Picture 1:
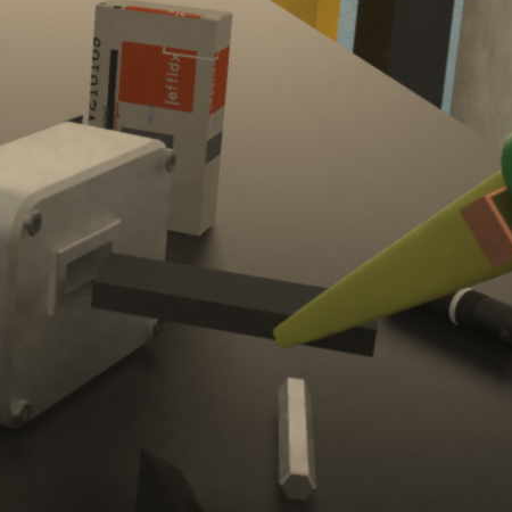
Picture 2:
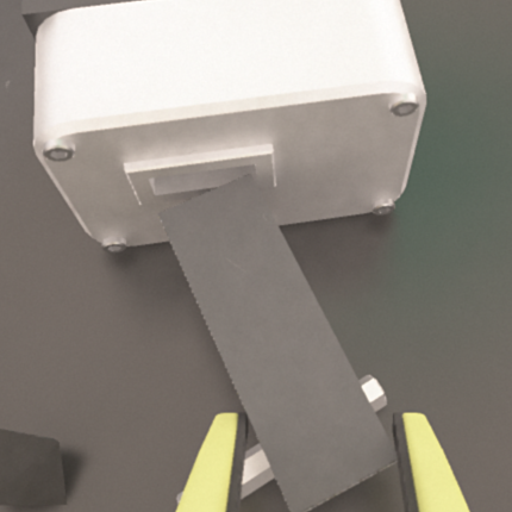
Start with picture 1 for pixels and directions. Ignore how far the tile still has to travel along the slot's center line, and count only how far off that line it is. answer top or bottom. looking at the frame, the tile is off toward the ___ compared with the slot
bottom

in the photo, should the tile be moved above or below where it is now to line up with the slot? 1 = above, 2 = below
1

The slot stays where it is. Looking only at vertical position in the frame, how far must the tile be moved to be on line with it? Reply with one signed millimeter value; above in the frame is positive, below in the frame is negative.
+2 mm

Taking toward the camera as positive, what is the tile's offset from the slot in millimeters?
-1 mm

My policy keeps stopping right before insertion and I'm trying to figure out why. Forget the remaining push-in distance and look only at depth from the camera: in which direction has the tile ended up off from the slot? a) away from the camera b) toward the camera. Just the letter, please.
a

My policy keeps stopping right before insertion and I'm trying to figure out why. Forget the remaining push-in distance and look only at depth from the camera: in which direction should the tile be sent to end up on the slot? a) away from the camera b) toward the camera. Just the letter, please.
b

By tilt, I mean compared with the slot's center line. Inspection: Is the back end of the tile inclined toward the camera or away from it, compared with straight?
The back end is inclined 17° away from the camera.

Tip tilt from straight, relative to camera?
17° toward the camera.

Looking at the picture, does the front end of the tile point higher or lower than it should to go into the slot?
lower
